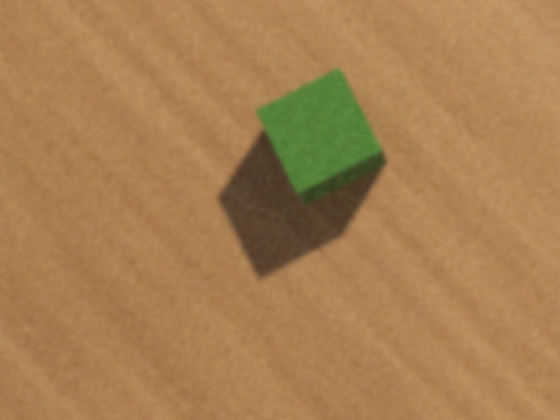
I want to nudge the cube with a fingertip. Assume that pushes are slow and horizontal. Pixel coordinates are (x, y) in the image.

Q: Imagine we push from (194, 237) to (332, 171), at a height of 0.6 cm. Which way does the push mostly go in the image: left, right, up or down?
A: right

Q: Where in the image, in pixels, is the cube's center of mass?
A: (322, 137)

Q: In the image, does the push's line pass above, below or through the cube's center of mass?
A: Below it

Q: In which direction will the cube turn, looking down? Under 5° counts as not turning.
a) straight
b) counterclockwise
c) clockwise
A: b
